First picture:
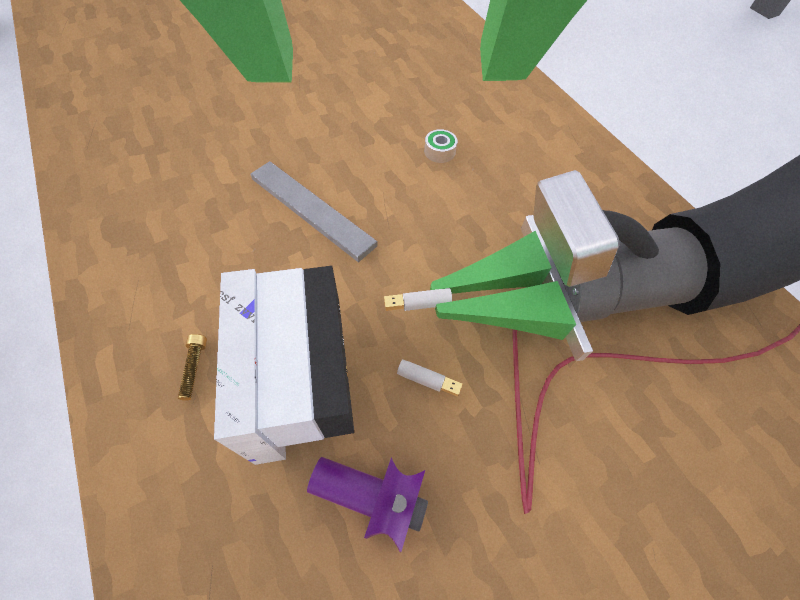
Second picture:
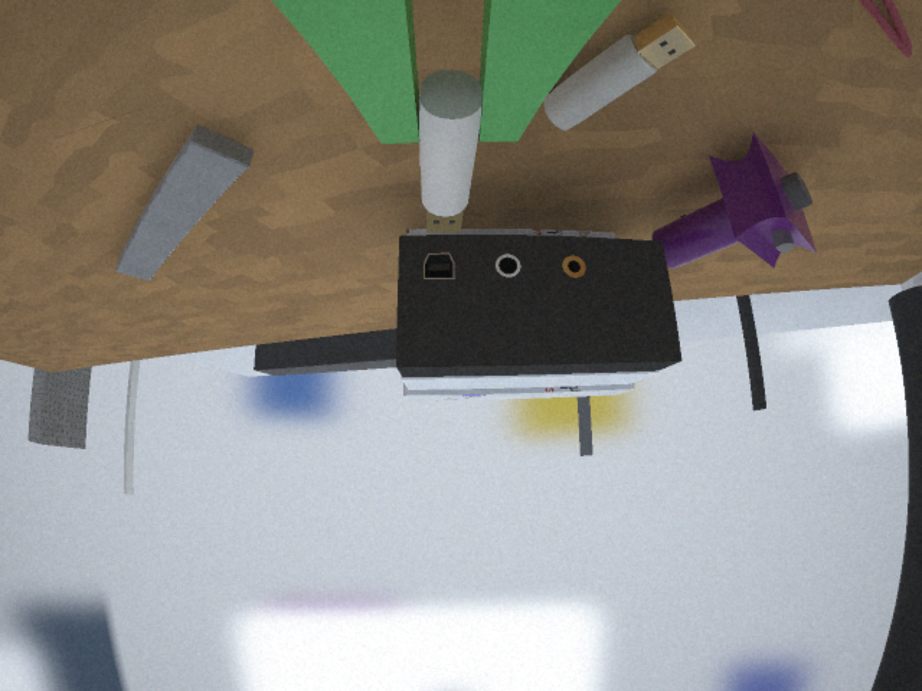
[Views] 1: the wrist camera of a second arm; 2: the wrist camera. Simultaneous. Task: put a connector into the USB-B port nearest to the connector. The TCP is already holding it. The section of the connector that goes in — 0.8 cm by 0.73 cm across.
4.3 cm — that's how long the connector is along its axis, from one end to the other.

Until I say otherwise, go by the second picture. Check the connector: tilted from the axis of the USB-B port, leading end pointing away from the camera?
yes
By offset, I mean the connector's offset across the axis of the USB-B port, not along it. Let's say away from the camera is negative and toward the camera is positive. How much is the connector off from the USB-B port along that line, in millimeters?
+0.8 mm
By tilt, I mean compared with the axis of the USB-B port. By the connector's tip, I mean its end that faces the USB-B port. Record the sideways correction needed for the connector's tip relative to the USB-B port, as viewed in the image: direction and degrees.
Right, 2°
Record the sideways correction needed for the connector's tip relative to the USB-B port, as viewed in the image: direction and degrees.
Right, 2°
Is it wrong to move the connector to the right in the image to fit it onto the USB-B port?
Yes
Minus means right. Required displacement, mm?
1.6 mm
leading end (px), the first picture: (384, 304)
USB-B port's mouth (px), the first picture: (339, 309)
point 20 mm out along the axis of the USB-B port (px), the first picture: (370, 304)
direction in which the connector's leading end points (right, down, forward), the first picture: [-0.99, 0.12, -0.06]
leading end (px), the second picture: (443, 219)
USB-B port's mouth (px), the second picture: (439, 266)
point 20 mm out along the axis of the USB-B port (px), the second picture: (437, 234)
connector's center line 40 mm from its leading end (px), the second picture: (450, 104)
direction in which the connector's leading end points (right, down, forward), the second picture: [-0.06, 0.21, 0.98]
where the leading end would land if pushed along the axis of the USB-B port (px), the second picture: (444, 268)
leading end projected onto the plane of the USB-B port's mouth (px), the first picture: (339, 310)
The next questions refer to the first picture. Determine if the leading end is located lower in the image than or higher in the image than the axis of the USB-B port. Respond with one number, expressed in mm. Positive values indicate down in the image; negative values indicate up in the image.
+1.0
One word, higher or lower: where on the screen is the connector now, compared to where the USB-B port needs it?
lower
